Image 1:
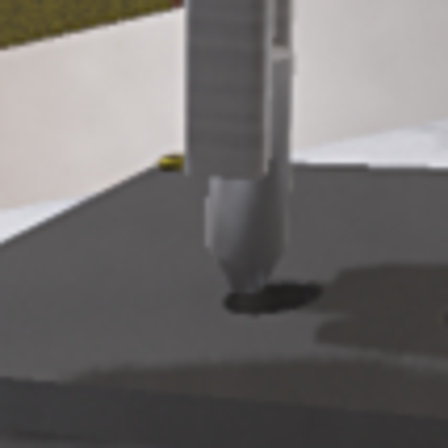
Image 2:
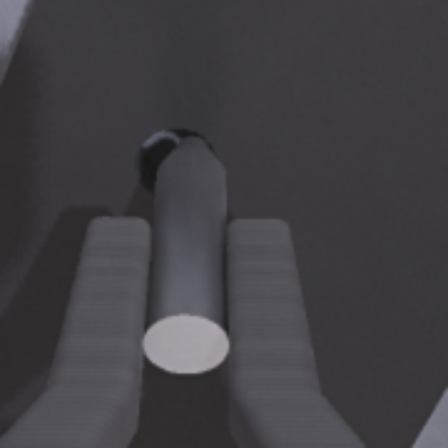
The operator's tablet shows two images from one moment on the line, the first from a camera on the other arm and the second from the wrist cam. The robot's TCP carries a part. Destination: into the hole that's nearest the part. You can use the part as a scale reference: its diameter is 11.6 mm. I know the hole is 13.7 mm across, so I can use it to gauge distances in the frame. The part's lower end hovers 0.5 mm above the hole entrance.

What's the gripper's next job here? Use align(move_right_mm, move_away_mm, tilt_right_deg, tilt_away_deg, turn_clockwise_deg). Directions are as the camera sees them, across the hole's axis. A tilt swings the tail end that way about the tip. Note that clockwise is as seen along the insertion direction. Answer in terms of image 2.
align(-2.6, 4.3, 0, -9, 0)
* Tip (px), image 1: (246,288)
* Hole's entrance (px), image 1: (272,296)
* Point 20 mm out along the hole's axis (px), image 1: (253,164)
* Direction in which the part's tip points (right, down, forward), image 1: [-0.09, 0.95, 0.30]
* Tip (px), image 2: (192,146)
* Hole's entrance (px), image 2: (176,165)
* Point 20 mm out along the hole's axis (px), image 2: (170,248)
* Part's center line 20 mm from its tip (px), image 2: (189,244)
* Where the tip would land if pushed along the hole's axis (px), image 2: (192,144)
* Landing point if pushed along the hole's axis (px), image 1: (246,291)
